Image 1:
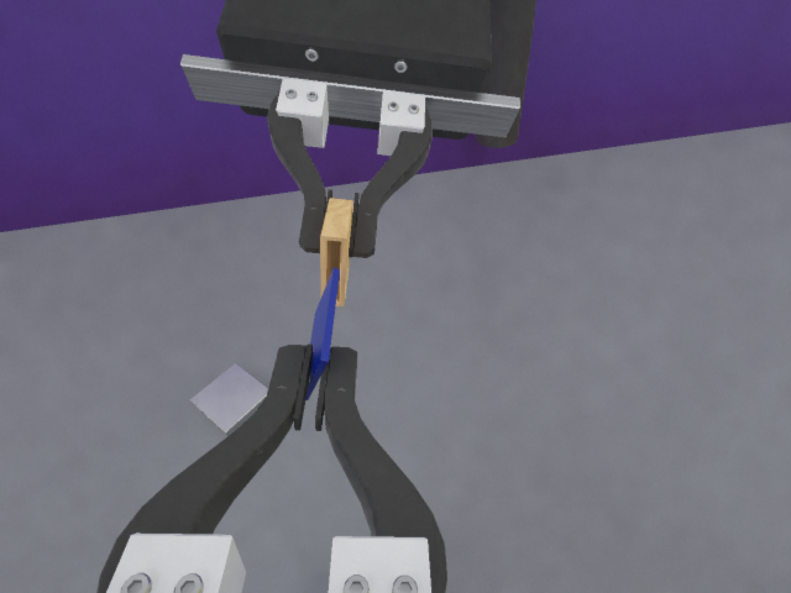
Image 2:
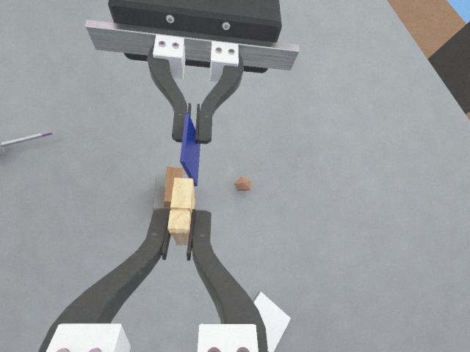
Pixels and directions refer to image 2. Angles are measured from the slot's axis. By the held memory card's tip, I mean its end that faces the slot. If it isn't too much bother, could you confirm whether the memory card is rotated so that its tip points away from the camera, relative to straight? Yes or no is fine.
No

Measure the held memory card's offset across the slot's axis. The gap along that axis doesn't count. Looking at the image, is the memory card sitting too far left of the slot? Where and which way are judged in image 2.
No

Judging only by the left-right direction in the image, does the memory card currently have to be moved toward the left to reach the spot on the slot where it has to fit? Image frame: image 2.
Yes

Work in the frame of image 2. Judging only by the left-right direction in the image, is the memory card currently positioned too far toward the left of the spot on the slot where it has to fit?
No
